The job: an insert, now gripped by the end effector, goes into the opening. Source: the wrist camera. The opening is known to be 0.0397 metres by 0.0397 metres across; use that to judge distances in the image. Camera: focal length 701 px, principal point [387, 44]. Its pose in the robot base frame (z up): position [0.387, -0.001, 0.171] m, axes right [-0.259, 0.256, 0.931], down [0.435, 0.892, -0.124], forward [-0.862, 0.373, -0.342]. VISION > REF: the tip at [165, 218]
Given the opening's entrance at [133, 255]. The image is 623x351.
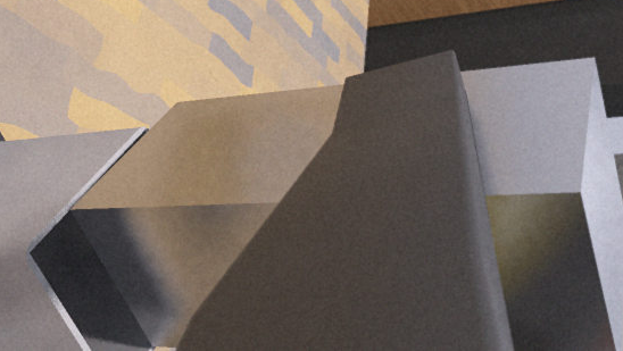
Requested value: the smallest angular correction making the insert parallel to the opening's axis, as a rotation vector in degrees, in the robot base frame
[-1, -3, 0]
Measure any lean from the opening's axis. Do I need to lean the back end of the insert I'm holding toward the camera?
No.
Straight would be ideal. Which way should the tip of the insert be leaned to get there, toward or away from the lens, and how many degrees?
Toward the lens, 3°
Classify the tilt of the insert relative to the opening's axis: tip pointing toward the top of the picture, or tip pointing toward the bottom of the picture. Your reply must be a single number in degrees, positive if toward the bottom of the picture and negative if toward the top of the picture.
-1
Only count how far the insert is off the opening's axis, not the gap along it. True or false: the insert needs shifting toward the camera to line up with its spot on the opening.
True
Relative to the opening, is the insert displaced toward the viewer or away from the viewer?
Away from the viewer
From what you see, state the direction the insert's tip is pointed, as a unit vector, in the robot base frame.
[-0.05, 0.02, -1.00]
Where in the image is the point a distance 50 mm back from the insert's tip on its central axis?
[358, 213]
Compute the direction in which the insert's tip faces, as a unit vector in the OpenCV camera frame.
[-0.91, 0.12, 0.39]
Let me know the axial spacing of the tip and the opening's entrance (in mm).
2.4 mm
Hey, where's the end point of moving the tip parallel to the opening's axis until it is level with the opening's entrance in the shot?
[156, 218]
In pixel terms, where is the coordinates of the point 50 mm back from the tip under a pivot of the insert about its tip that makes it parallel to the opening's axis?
[363, 208]
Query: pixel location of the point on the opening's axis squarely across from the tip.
[142, 255]
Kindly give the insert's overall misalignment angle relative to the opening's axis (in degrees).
3°
